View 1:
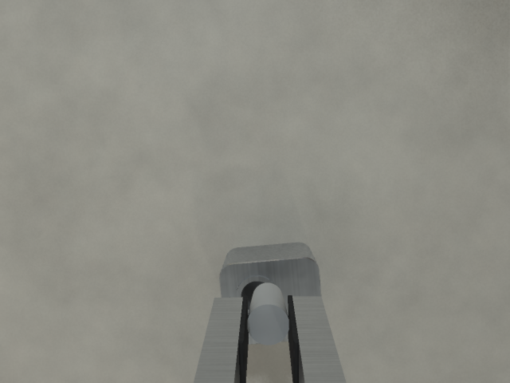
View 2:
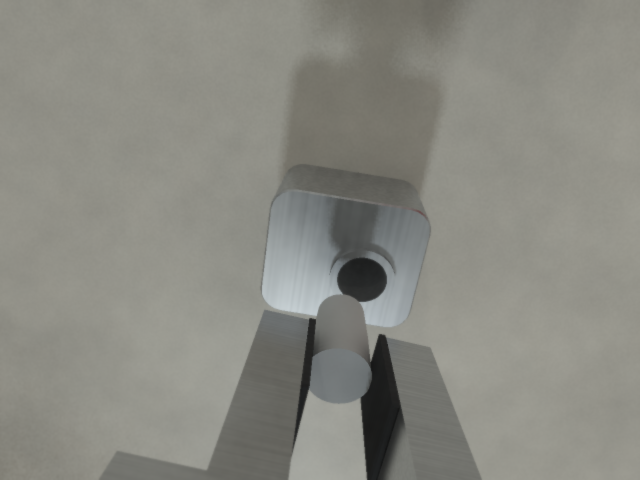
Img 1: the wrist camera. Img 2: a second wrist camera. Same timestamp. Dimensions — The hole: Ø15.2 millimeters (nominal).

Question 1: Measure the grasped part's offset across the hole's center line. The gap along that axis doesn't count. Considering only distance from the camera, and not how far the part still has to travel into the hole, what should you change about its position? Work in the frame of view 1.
Move it farther from the camera

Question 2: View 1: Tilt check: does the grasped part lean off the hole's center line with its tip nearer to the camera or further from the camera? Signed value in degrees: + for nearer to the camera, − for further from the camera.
0.0

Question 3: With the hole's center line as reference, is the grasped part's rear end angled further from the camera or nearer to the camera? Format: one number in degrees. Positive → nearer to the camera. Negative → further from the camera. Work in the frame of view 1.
0.0
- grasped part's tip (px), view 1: [267, 297]
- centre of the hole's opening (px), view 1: [256, 296]
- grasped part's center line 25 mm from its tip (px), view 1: [268, 322]
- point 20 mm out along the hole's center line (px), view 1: [256, 314]
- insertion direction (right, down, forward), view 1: [0.02, -0.09, 1.00]
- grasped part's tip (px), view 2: [340, 314]
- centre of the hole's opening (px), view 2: [362, 280]
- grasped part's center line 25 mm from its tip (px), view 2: [338, 371]
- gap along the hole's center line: 13.9 mm
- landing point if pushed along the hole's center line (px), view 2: [341, 290]
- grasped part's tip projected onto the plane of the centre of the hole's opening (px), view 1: [267, 286]
